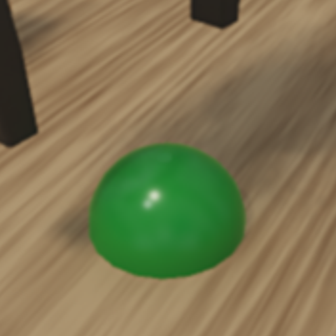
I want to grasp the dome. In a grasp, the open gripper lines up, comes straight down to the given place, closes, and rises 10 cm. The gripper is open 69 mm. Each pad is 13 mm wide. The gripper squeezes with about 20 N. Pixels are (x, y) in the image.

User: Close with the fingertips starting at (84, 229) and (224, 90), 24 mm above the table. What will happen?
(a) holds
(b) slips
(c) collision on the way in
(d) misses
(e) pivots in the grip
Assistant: d
